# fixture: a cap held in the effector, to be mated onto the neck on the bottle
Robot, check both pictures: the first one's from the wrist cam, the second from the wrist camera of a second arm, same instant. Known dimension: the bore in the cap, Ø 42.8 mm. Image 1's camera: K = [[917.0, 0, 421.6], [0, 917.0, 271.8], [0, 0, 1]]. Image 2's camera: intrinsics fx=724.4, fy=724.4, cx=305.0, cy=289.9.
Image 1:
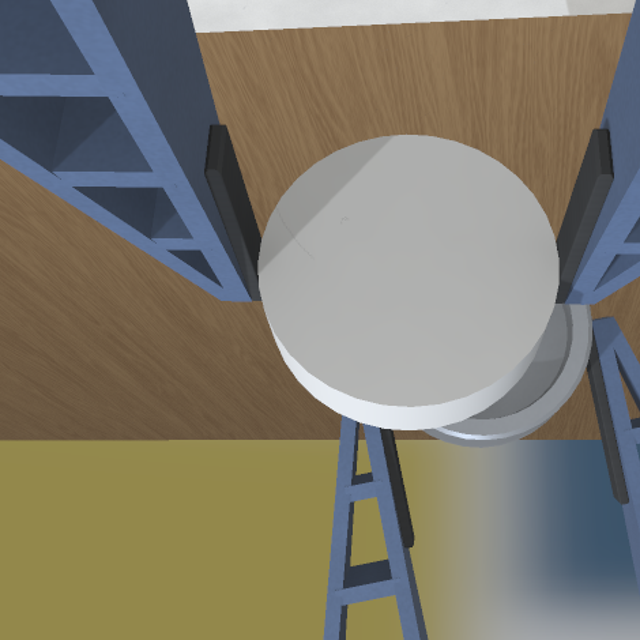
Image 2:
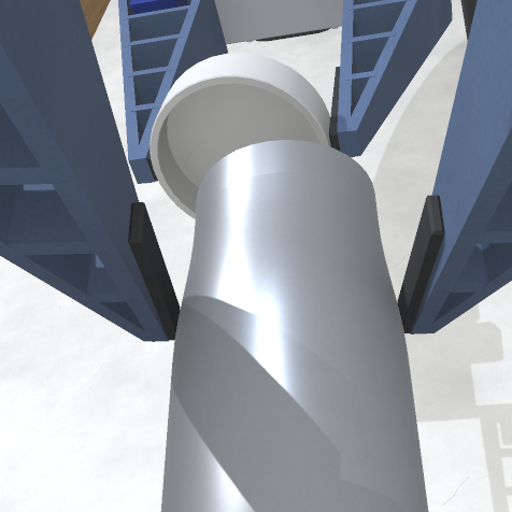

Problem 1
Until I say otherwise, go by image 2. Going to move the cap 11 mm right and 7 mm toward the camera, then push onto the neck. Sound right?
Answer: Not yet. Swing the cap's back end 7 degrees left and 15 degrees toward the camera, pivoting on its leading end. Then make that move, and push it straight on.
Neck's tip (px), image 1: (481, 327)
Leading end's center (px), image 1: (408, 295)
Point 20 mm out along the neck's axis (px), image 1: (483, 315)
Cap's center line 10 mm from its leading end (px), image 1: (409, 269)
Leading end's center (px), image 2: (240, 161)
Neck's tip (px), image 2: (286, 202)
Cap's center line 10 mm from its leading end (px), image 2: (245, 142)
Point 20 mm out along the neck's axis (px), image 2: (284, 141)
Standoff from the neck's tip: 19 mm
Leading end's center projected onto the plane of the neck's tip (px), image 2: (238, 219)
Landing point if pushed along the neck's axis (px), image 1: (414, 308)
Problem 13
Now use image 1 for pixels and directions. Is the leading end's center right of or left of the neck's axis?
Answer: Left
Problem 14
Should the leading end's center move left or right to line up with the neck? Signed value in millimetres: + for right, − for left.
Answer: 13
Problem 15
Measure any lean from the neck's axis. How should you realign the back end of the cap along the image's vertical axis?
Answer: Tilt it down
